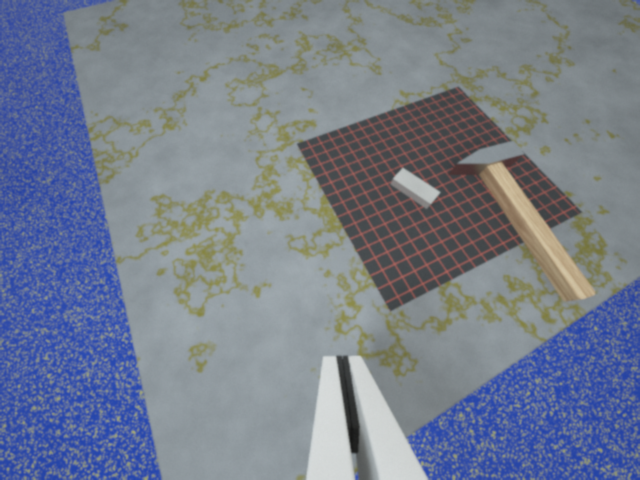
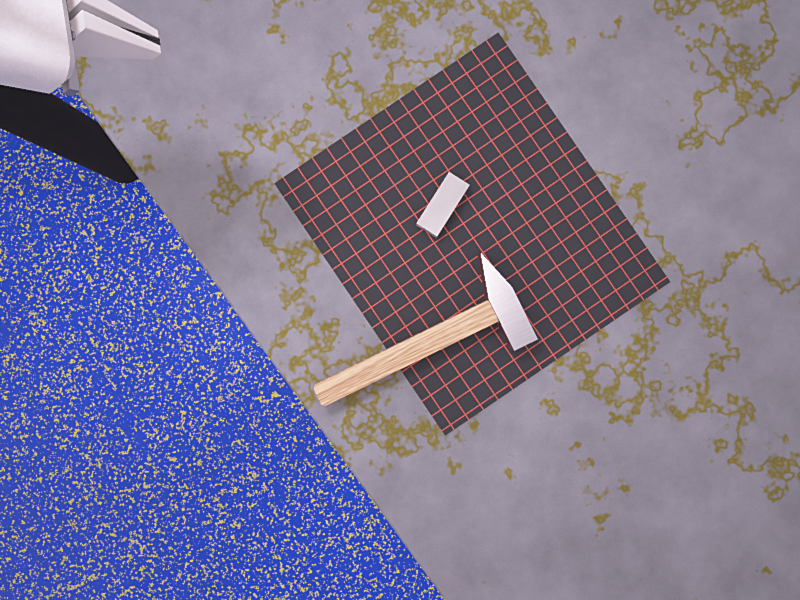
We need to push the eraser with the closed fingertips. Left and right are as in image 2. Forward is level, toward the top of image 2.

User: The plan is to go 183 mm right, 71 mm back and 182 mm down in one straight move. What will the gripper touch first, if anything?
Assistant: The table
